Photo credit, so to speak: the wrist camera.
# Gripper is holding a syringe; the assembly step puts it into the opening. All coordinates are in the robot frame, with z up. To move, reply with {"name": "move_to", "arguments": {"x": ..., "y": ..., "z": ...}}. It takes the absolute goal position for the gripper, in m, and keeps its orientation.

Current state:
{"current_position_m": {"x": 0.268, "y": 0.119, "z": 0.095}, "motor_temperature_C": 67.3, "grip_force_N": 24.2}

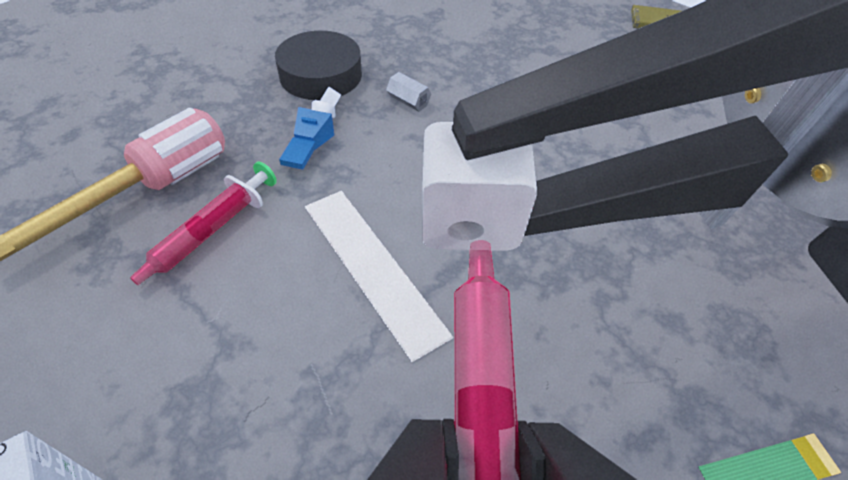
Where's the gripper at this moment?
{"x": 0.268, "y": 0.119, "z": 0.095}
